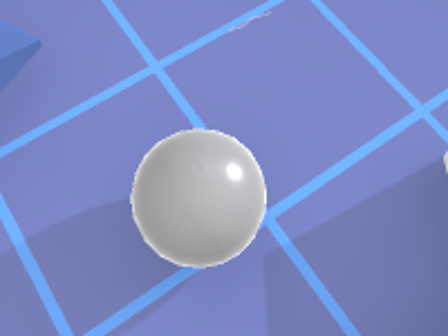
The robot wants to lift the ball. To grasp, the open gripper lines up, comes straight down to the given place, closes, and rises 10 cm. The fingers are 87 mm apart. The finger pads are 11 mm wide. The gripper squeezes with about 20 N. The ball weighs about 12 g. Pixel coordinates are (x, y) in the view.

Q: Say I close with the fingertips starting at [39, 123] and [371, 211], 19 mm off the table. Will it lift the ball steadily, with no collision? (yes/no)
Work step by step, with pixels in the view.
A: Way in: clear.
The fingers overlap it by 14 mm from their tips.
Width at the pads: 31 mm
Once gripped, the pads press on it about 15° from head-on.
Weight: about 12 g
Center of mass: [199, 196], 6 mm horizontally from the middle of where it's gripped
The pads can hold that.
Answer: yes
